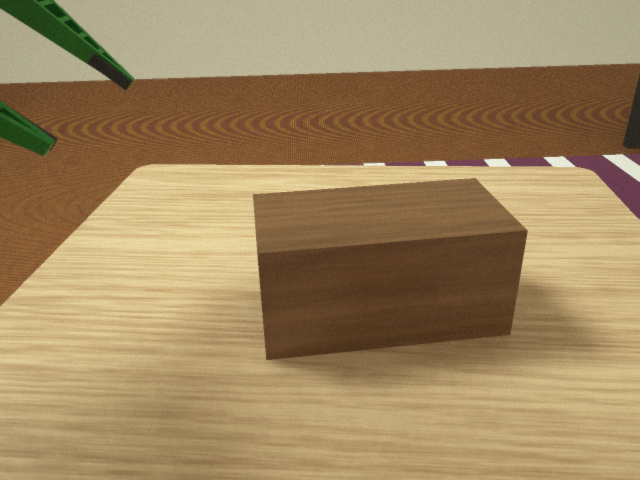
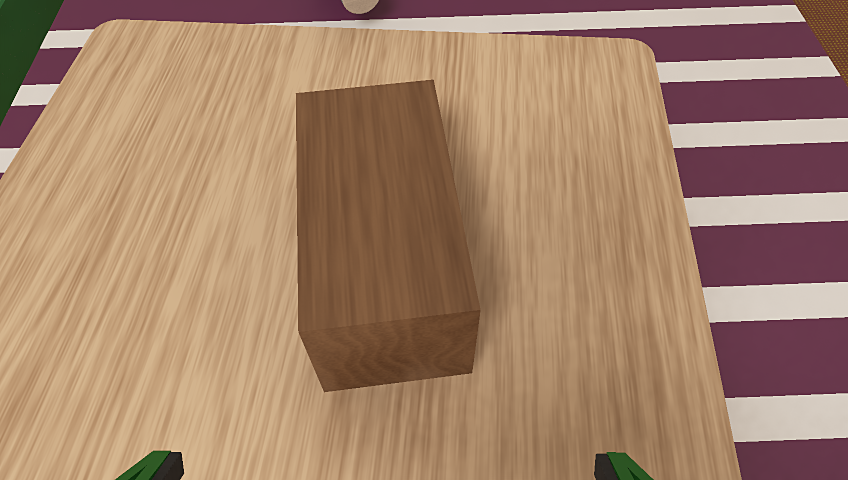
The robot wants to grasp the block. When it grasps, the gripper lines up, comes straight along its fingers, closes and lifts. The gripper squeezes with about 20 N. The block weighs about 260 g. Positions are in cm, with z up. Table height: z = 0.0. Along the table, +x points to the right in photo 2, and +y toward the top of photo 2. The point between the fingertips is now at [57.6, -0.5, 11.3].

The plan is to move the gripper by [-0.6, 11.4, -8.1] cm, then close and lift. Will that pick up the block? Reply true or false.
true

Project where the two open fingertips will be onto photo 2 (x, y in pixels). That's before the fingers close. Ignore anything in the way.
[293, 238] and [495, 237]
